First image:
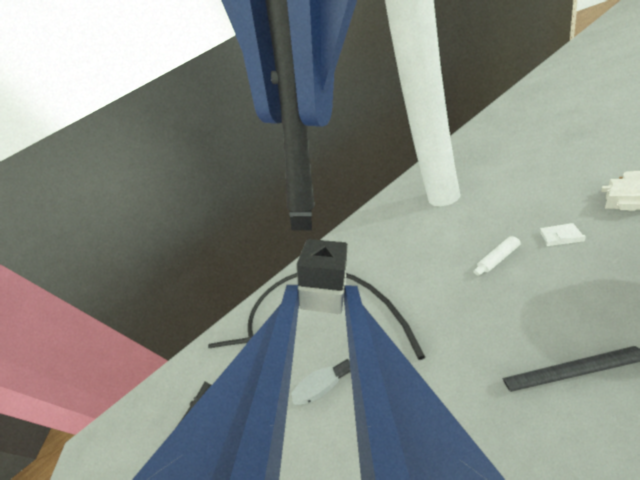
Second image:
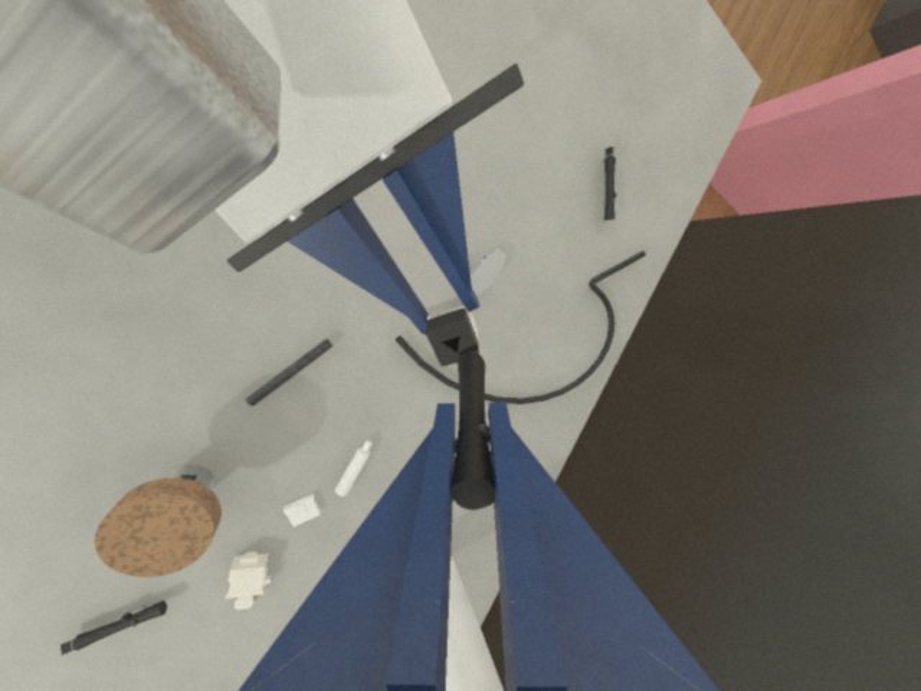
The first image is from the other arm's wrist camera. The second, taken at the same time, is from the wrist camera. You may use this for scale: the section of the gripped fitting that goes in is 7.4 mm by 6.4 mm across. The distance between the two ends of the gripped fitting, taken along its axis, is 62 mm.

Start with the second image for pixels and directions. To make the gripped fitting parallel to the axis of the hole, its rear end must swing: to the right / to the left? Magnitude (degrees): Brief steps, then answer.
Tip at x=471, y=351
50 mm back along its center line: x=472, y=451
If it were straight, that would be at x=476, y=460
The difference has a component of 4.0 px to the left
At about 4.02 px/mm, that's 4.0 / 4.02 = 1.0 mm
Its rear end leans asin(1.0 / 50) = 1° that way, so its tip points to the right
=> 1° right
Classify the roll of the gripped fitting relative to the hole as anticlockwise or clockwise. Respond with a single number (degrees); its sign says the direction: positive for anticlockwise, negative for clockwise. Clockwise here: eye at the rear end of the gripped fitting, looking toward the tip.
9
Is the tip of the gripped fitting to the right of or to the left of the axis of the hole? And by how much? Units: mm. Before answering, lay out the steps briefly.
Tip at x=471, y=351, hole at x=452, y=344
Gap along the axis ≈ 10.4 mm
Pushed straight in, it lands at x=470, y=337
Its miss has a component of 17.8 px to the right
Scale that way ≈ 2.47 px/mm
Offset = 17.8 / 2.47 = 7.2 mm
=> 7.2 mm right
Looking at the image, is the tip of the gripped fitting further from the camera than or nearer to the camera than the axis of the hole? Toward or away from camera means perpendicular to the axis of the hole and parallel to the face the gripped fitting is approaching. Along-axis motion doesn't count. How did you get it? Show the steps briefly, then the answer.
The second image: tip at x=471, y=351, hole at x=452, y=344
The first image: tip at x=302, y=227, hole at x=323, y=252
Let g be the gap along the axis, d the offset away from the second image's camera, and s the offset to the right in the second image
s ≈ 7.2 mm
In the second image it looks 2.5 mm out along the axis: 0.53 g + 0.85 d - 0.04 s = 2.5
In the first image it looks 9.0 mm out along the axis: 0.83 g + 0.49 d + 0.26 s = 9.0
Solving: g = 10.5 mm, d = -3.3 mm
=> Nearer
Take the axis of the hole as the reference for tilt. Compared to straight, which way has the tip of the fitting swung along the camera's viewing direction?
Away from the camera
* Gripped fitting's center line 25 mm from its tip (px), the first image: x=297, y=157
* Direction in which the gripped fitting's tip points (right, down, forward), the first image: [0.02, 0.83, 0.56]
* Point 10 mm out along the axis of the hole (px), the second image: x=452, y=358
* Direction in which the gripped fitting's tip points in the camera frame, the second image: [0.02, -0.48, 0.88]
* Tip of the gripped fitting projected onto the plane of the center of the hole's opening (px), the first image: x=303, y=251
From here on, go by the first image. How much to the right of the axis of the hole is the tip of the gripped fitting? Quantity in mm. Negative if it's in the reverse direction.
-7.8
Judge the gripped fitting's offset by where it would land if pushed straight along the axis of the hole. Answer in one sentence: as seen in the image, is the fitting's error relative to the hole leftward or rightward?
Its error is leftward.
